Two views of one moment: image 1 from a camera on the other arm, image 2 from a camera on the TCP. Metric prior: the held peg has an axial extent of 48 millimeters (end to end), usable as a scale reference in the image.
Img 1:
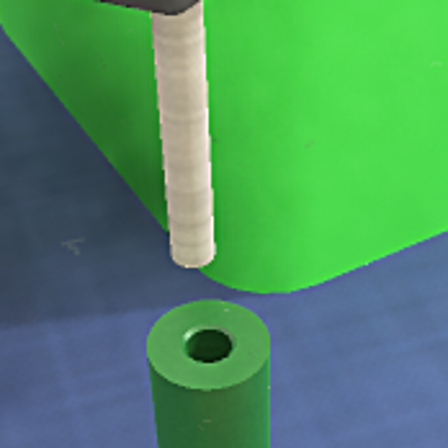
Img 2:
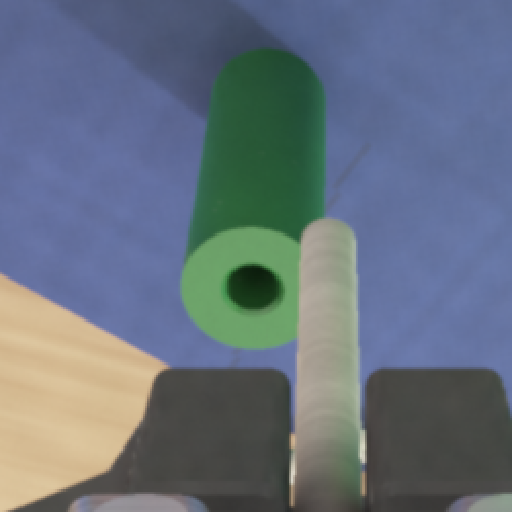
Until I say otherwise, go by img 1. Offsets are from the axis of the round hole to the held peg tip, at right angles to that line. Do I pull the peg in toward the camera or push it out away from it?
Pull it in toward the camera, 9.5 mm.
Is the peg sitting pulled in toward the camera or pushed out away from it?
Pushed out away from the camera, 9.5 mm.
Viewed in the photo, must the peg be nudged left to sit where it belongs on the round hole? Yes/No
No
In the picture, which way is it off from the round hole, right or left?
left
